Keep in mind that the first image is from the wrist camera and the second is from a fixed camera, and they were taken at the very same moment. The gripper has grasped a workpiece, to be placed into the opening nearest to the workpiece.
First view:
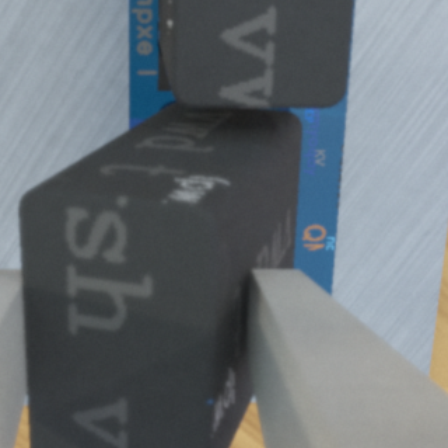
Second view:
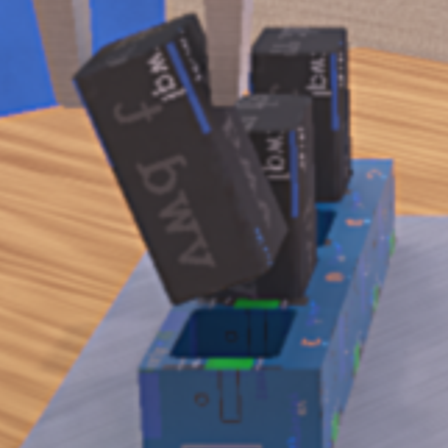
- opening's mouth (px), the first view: (222, 203)
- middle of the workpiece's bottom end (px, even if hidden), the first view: (228, 215)
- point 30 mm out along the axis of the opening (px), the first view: (241, 262)
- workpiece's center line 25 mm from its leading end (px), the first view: (186, 266)
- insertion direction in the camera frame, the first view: [-0.05, -0.34, 0.94]
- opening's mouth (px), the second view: (234, 332)
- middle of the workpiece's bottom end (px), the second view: (231, 268)
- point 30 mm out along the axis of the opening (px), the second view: (228, 204)
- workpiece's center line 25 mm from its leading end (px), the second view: (187, 166)
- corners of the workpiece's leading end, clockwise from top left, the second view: (198, 262), (287, 230), (267, 273), (172, 307)
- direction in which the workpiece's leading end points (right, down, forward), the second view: [0.35, 0.88, 0.31]
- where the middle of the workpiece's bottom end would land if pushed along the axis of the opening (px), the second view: (234, 329)
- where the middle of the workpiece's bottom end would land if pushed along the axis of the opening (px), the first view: (220, 191)

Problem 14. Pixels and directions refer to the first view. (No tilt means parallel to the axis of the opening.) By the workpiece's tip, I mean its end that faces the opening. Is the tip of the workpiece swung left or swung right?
It's swung right.

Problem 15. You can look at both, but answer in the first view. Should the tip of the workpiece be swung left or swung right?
It should be swung left.

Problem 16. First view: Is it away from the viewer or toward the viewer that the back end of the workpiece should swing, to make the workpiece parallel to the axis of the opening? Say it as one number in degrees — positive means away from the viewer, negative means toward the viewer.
7

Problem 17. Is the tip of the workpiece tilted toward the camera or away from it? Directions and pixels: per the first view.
away

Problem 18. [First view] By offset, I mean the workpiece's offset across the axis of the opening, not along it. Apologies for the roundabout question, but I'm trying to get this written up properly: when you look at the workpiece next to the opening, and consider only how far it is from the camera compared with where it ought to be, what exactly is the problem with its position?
It's too close to the camera

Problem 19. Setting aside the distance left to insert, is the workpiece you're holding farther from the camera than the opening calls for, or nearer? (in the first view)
Nearer
